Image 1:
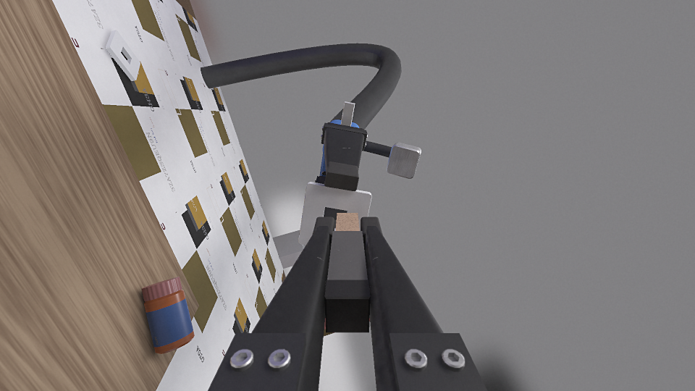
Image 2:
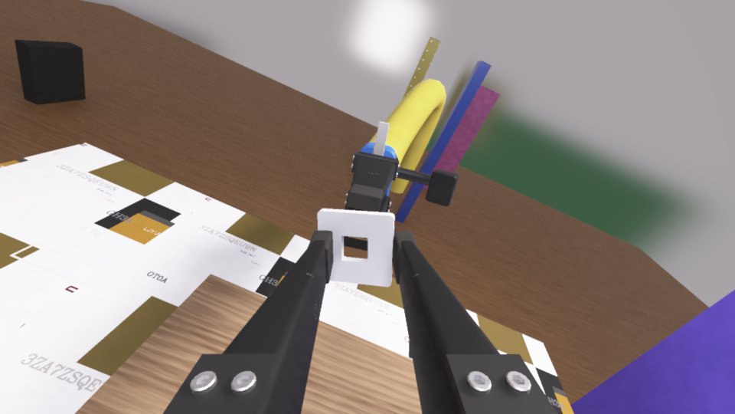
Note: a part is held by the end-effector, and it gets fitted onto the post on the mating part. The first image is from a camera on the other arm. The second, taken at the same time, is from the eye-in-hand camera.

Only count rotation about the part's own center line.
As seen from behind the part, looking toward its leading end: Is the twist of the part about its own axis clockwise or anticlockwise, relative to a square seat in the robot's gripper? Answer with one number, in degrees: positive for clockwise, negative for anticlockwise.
0

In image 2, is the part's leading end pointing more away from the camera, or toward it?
Away
